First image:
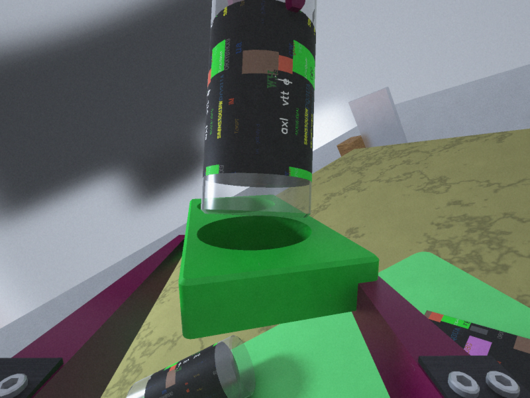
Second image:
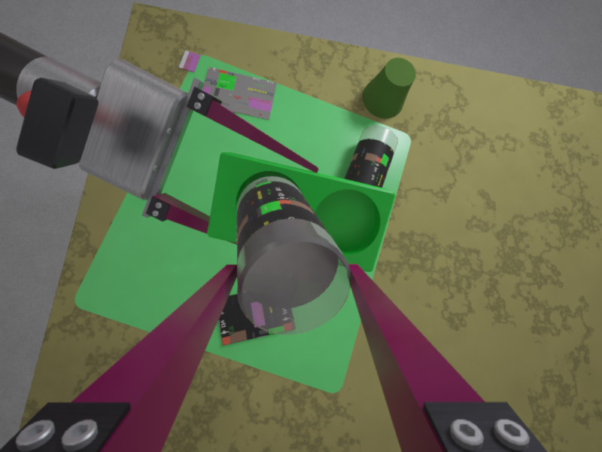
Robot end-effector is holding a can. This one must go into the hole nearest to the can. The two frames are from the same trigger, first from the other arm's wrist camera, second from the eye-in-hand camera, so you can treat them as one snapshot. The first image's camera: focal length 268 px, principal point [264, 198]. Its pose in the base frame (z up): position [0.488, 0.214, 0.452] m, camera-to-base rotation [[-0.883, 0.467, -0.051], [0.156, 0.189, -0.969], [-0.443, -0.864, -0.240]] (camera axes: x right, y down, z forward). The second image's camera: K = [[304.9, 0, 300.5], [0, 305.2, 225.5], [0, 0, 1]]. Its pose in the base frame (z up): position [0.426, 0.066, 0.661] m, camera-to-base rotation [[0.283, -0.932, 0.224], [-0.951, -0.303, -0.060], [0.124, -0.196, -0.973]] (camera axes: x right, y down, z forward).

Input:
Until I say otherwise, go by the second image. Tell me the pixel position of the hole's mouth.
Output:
[269, 205]

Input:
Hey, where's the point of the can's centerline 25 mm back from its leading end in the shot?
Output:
[274, 220]

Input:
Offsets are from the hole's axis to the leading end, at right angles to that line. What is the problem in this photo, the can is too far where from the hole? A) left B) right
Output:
B

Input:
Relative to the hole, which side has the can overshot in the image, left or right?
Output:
Right

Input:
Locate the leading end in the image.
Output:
[271, 209]

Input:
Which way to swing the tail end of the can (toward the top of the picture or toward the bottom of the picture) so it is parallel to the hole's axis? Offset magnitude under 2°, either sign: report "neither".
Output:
Up

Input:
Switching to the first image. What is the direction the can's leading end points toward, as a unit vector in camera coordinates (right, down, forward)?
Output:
[-0.04, 1.00, -0.06]

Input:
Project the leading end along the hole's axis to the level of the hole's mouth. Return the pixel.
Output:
[256, 227]

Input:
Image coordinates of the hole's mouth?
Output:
[254, 229]

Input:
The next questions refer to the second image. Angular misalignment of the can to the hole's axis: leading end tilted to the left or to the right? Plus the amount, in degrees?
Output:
11° left

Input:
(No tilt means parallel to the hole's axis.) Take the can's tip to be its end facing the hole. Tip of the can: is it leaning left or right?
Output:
Left.

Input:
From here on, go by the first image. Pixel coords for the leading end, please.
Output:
[256, 215]

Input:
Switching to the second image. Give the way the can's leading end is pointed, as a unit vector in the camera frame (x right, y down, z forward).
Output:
[-0.19, -0.38, 0.90]

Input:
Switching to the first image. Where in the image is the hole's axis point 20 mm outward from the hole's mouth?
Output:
[253, 191]

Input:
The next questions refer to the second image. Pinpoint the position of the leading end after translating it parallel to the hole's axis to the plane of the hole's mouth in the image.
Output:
[272, 207]

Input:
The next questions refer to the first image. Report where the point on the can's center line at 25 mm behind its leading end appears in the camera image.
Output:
[258, 168]

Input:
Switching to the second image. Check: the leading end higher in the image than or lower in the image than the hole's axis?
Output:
Lower

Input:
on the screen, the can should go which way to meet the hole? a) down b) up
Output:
b

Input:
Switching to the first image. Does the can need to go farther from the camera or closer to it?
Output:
Closer to the camera, by 3 mm.

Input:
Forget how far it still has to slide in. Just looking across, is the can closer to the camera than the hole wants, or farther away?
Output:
farther away
